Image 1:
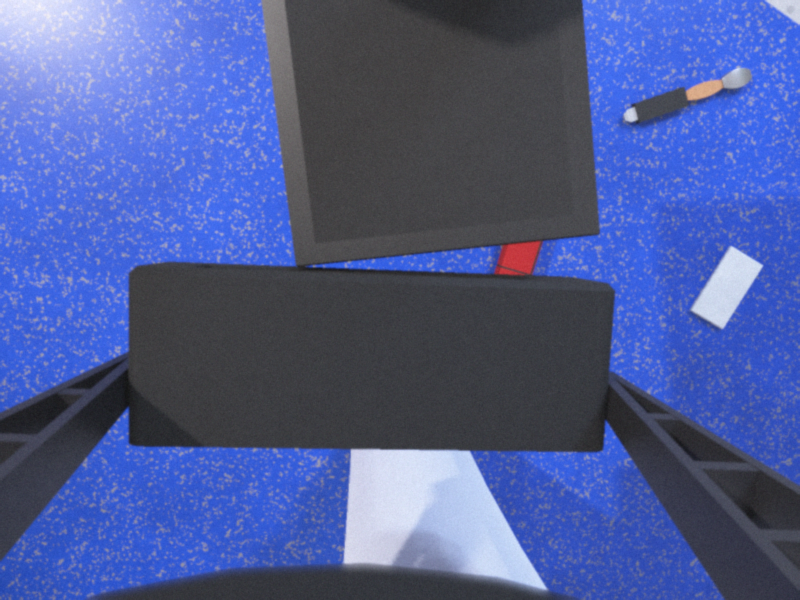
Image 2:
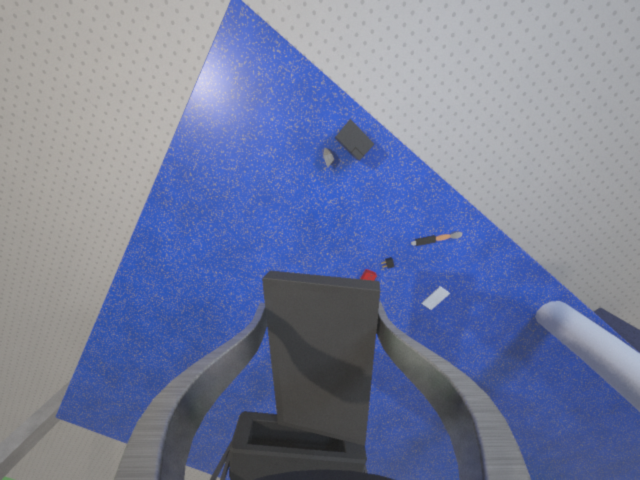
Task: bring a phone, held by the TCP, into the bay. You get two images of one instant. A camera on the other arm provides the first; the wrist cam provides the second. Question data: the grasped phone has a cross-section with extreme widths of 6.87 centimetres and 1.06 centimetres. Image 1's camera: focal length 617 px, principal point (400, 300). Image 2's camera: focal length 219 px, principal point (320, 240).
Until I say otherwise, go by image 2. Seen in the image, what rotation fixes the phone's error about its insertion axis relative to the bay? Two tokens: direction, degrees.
anticlockwise 12

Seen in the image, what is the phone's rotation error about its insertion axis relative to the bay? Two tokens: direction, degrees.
clockwise 12

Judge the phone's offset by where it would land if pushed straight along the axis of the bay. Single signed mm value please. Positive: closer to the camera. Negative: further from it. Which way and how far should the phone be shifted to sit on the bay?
7.2

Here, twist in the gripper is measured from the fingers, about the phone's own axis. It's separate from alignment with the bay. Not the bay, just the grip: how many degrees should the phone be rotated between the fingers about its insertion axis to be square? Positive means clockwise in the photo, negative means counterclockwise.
-12°

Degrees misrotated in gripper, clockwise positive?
+12°

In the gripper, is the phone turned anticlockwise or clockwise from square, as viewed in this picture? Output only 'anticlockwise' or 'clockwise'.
clockwise

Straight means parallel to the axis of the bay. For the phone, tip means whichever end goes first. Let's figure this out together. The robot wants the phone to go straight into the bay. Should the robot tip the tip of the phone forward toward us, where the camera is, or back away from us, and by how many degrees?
Forward toward us, 2 degrees.

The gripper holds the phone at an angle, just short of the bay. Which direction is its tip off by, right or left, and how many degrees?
Right, 9 degrees

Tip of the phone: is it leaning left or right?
Right.

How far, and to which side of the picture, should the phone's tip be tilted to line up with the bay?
9° to the left

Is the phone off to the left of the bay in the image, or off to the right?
It's off to the right.

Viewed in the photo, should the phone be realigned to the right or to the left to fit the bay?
Left
